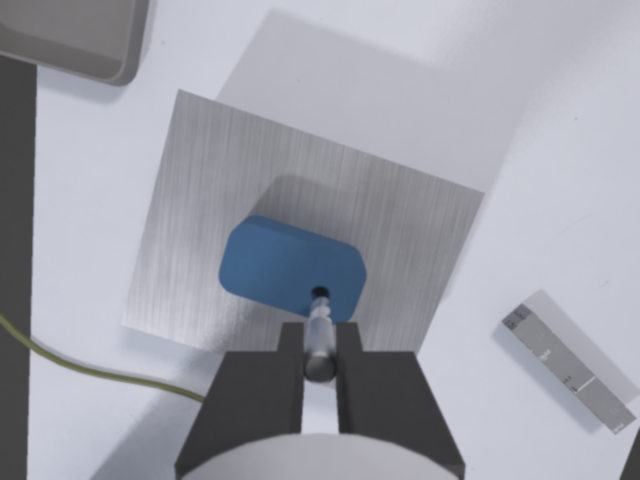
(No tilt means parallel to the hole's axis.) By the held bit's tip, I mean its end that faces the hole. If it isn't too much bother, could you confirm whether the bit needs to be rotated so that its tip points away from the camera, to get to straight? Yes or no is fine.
No
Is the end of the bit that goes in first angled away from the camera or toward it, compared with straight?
away
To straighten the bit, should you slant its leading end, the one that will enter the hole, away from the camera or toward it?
toward
